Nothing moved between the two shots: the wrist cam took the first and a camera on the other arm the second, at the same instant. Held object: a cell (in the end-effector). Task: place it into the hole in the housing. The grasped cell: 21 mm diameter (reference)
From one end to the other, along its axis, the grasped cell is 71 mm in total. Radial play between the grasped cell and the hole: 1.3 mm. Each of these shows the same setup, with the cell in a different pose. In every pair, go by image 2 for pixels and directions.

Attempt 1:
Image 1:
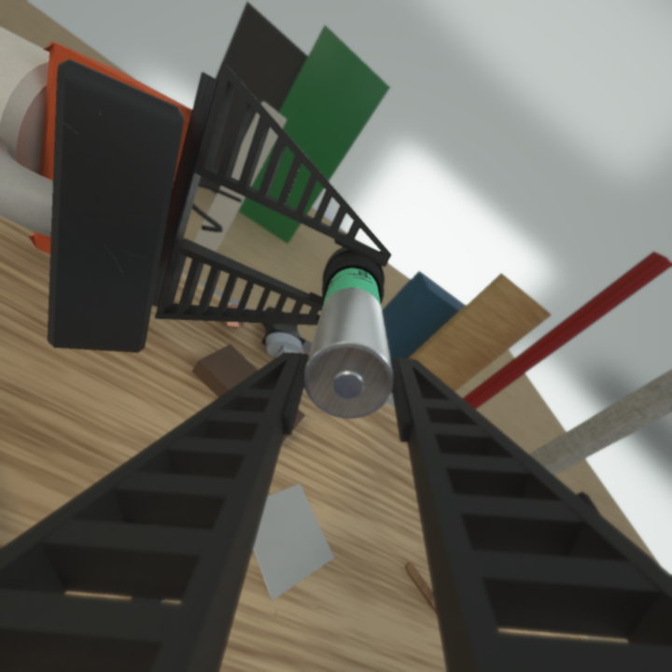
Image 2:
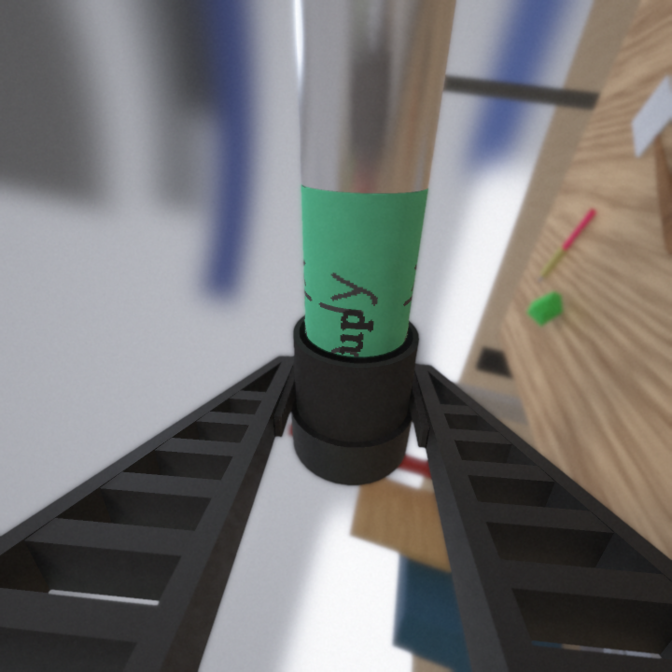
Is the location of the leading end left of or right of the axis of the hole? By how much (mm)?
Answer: 0 mm
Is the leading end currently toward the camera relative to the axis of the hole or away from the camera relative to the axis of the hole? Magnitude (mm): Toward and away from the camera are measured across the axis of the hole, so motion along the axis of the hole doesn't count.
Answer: 0 mm
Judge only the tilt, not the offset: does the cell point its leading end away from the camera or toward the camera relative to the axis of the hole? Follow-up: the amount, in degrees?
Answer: 0°
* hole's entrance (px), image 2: (355, 330)

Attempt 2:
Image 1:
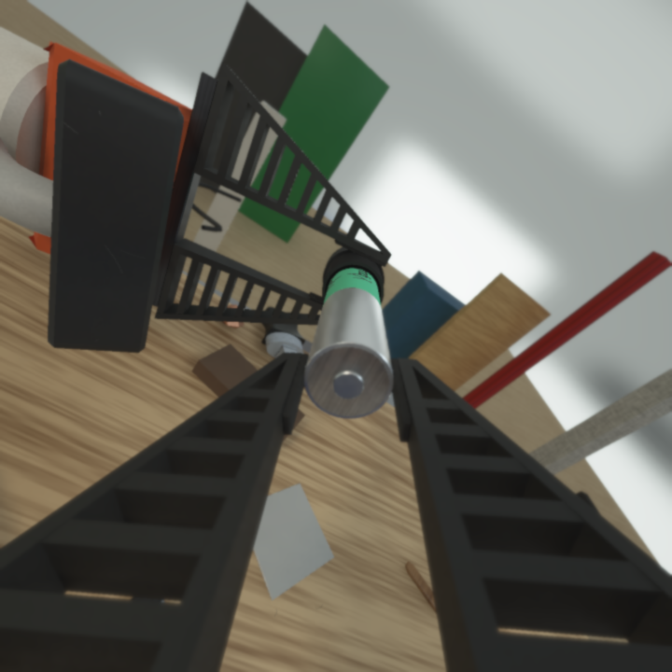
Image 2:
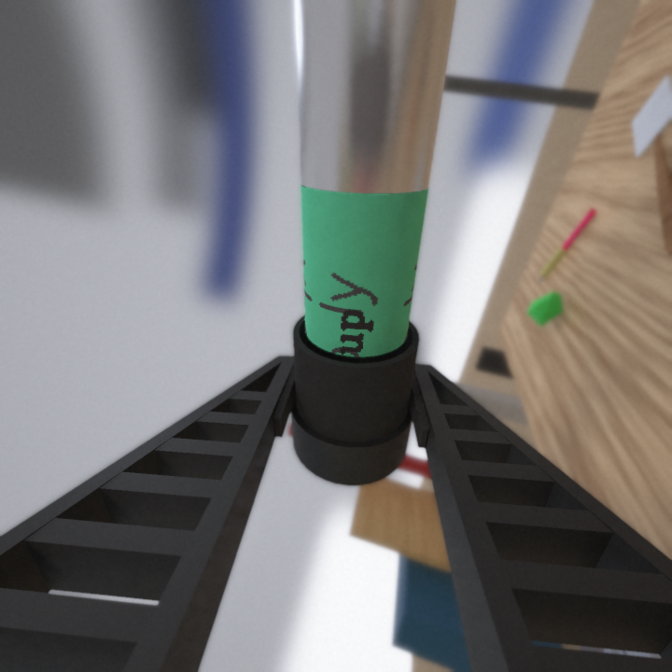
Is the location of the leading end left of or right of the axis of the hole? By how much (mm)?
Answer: 0 mm
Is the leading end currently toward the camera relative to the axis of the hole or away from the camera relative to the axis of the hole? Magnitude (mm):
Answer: 0 mm
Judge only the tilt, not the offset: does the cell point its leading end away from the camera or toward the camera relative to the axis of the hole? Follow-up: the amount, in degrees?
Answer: 0°
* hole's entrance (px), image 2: (355, 330)
